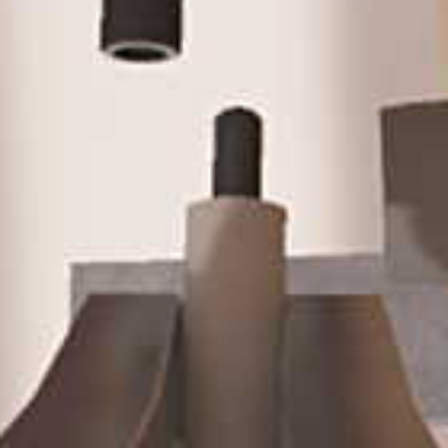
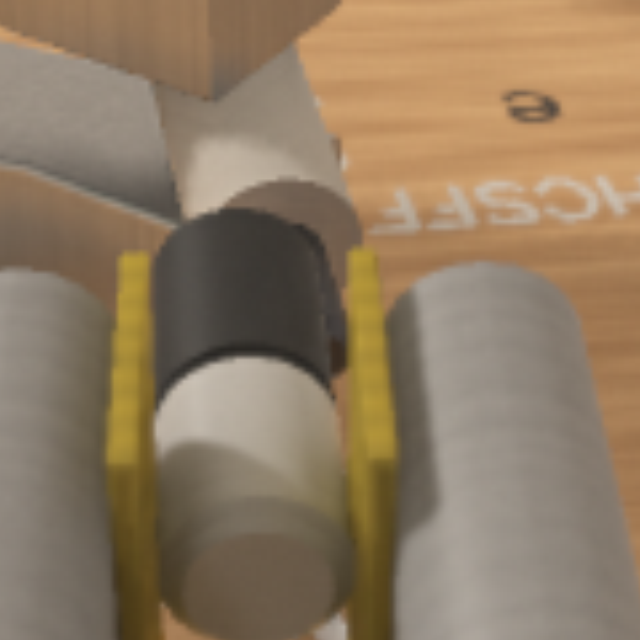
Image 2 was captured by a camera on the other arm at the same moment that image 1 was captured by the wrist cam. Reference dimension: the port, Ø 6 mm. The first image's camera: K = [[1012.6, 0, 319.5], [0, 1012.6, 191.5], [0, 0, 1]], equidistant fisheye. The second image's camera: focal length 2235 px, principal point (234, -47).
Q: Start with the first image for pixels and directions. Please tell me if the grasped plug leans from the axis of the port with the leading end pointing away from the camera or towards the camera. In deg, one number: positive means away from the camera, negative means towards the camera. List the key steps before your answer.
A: If it were straight, the grasped plug would be seen about 77° from end-on
It's seen about 70° from end-on
Its back end leans 77 - 70 = 7° towards the camera, so its leading end points away from the camera
Answer: 7
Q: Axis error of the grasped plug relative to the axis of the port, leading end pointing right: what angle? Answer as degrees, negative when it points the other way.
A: 1
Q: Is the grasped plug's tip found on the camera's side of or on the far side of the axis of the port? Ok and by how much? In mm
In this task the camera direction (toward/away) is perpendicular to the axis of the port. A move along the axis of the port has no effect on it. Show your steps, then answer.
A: The first image: leading end at (238, 112), port at (140, 53)
The second image: leading end at (312, 359), port at (234, 273)
Let g be the gap along the axis, d the offset away from the first image's camera, and s the offset to the right in the first image
s ≈ 10.8 mm
In the first image it looks 5.9 mm out along the axis: 0.96 g + 0.28 d - 0.01 s = 5.9
In the second image it looks 4.2 mm across the axis (right is positive): 1.0 d + 0.09 s = 4.2
Solving: g = 5.3 mm, d = 3.2 mm
Answer: 3.2 mm to the far side
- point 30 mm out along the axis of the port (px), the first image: (132, 338)
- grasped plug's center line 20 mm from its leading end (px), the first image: (235, 294)
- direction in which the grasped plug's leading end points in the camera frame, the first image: [0.00, -0.96, 0.26]
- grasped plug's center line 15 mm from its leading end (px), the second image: (269, 215)
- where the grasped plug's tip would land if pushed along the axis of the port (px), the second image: (320, 418)
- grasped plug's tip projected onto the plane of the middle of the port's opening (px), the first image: (239, 64)
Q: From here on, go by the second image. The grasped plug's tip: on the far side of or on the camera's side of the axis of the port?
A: far side
